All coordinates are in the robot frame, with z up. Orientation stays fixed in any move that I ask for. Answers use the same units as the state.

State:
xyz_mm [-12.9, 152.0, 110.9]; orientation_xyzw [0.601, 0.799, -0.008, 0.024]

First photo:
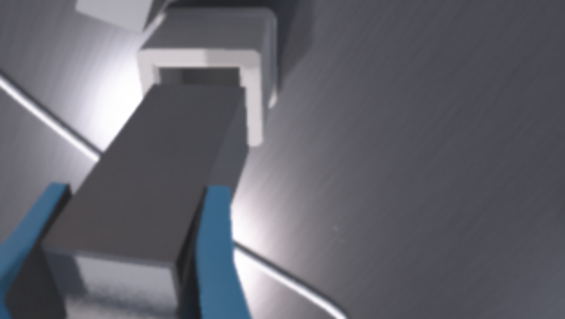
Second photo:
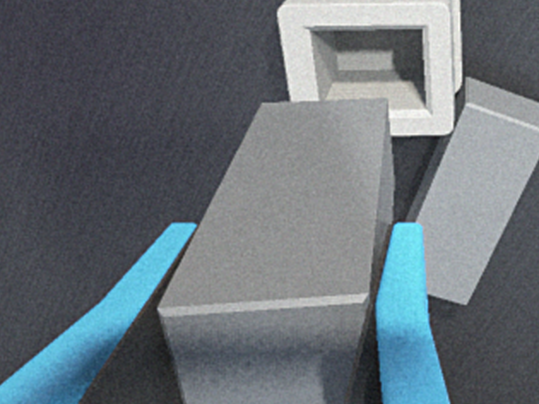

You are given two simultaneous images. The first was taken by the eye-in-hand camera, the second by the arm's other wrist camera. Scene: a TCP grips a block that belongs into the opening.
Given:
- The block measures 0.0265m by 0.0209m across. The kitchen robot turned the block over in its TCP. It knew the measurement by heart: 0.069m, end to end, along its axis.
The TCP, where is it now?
[-12.9, 152.0, 110.9]
